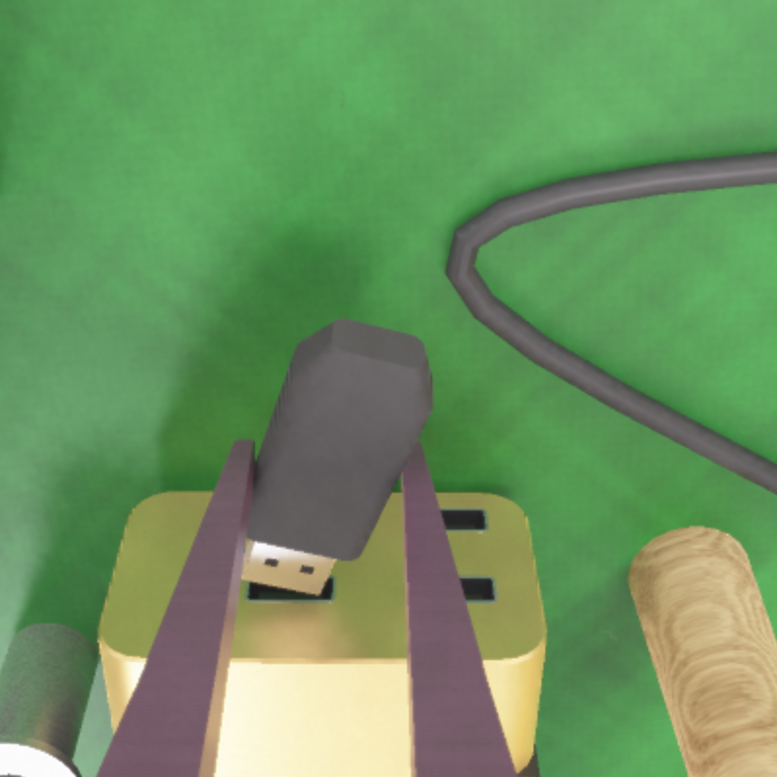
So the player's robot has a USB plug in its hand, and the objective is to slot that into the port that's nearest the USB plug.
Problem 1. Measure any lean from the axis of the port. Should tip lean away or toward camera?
toward

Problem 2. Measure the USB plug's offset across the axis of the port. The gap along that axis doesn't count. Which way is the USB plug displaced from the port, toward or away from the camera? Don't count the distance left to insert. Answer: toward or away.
toward

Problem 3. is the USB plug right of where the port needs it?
no

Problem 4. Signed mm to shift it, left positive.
-1 mm

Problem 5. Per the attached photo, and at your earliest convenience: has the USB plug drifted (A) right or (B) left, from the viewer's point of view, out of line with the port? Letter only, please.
B

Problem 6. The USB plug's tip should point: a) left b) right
b

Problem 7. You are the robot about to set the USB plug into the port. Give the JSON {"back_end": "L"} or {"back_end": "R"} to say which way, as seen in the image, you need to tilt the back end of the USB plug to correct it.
{"back_end": "L"}
